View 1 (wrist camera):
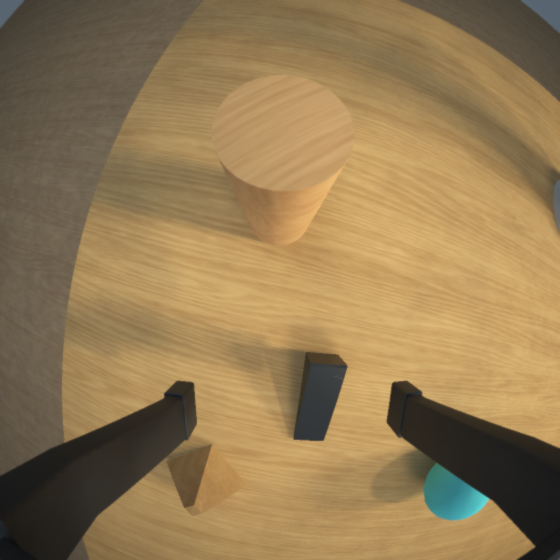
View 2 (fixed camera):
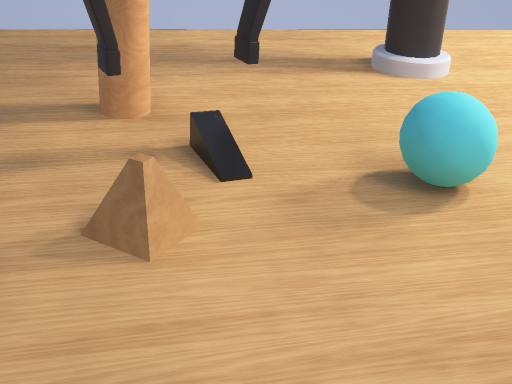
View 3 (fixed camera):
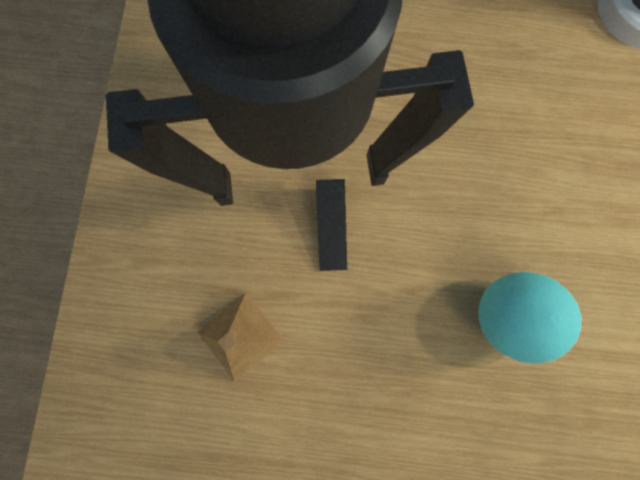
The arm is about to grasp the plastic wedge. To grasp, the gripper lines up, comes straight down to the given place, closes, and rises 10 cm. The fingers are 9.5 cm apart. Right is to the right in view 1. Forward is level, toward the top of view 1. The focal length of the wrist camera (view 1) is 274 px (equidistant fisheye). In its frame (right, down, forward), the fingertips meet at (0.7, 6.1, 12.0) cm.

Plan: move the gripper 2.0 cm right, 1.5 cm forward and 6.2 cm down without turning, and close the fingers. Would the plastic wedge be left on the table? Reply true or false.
false
